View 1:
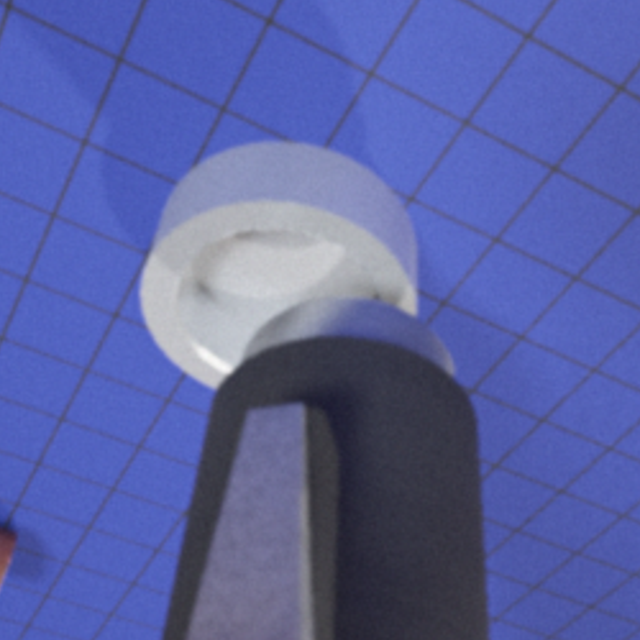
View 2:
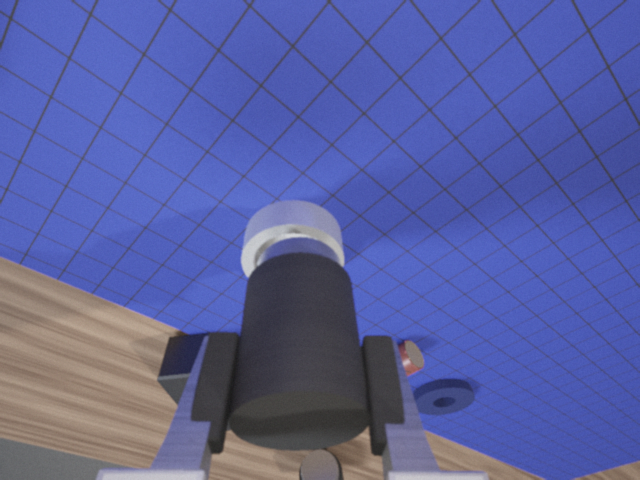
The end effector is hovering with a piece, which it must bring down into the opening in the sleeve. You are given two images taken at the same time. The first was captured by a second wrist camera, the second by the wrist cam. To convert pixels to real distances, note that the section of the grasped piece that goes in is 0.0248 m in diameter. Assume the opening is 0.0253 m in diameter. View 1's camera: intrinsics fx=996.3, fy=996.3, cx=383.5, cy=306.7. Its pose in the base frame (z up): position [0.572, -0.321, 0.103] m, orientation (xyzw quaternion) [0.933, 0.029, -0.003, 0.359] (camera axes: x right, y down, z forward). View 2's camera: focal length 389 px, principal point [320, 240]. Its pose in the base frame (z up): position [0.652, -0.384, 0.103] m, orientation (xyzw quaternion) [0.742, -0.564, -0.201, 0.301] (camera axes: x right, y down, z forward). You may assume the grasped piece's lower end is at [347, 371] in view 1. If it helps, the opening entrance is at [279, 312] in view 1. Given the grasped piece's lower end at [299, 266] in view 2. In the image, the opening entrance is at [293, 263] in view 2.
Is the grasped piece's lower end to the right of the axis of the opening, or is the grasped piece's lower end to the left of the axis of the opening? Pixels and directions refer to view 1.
Right
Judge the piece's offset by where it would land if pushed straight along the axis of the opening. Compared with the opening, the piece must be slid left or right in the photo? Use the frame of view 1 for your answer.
Left
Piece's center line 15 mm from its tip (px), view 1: [340, 474]
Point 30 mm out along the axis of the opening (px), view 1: [247, 512]
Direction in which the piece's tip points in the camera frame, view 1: [0.03, -0.67, 0.74]
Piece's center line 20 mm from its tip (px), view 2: [299, 321]
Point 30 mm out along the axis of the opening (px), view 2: [292, 341]
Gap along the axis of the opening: 9.7 mm
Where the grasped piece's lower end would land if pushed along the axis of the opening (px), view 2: [299, 243]
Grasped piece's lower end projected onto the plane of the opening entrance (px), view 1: [352, 315]
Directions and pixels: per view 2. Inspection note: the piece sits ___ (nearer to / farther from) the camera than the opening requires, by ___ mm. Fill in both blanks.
Nearer to, 8.8 mm
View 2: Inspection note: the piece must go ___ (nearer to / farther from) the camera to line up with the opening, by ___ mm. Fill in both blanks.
Farther from, 8.8 mm
